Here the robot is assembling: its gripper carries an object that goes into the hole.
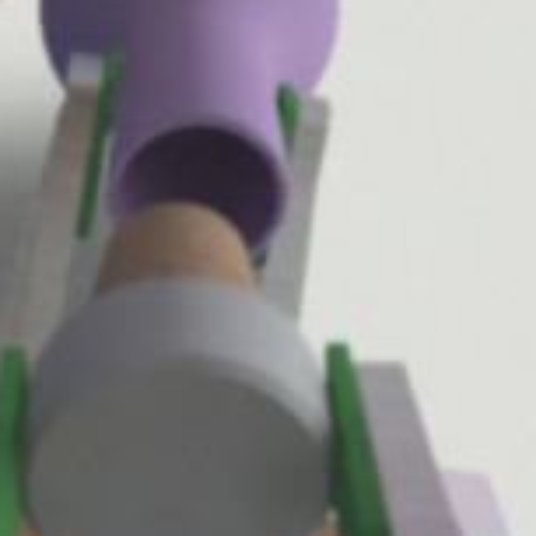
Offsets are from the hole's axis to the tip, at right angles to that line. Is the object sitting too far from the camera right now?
No

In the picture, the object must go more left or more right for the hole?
More right

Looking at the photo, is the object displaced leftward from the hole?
Yes
